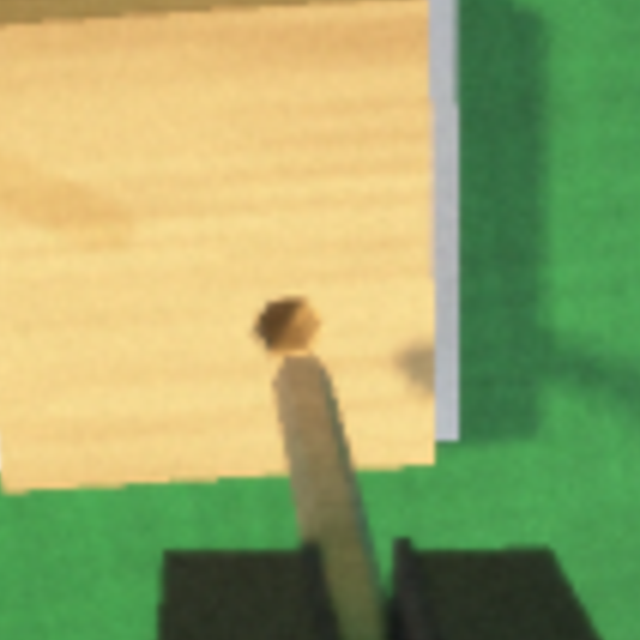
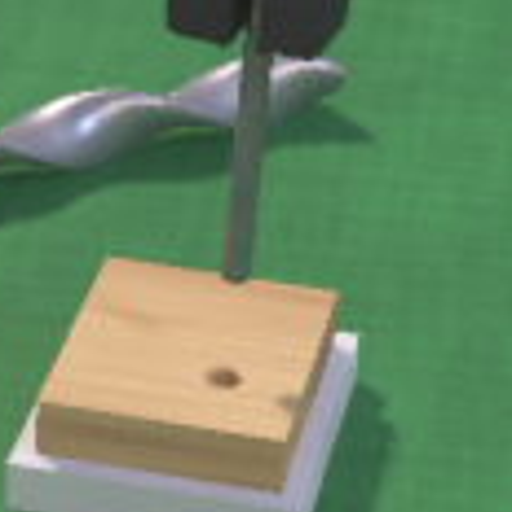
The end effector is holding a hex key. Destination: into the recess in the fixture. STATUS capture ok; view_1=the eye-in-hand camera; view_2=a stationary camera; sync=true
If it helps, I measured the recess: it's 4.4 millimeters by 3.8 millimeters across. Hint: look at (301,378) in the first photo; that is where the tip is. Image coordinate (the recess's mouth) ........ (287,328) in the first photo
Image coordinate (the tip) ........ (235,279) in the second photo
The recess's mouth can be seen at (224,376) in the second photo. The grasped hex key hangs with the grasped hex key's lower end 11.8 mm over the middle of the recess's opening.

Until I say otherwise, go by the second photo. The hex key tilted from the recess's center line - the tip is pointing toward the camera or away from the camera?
toward

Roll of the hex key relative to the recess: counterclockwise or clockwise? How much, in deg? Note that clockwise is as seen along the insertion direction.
Can't tell exactly from this view: probably between 20.0 deg clockwise and 9.0 deg counterclockwise. I'd look again from closer, or from another side.

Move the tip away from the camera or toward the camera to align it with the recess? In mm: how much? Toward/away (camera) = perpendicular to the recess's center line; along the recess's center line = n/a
2.7 mm toward

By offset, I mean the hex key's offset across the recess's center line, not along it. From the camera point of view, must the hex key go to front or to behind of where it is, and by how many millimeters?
To front, 2.7 mm

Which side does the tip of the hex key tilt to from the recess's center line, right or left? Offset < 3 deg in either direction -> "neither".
neither
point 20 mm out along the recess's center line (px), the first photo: (310,490)
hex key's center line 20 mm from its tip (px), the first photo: (332,518)
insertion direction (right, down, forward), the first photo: [0.01, -0.49, 0.87]
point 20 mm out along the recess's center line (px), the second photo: (232,231)
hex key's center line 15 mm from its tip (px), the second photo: (247,160)
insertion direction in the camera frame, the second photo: [-0.05, 0.84, 0.54]
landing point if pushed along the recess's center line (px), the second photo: (230,363)
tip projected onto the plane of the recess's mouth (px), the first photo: (288,290)
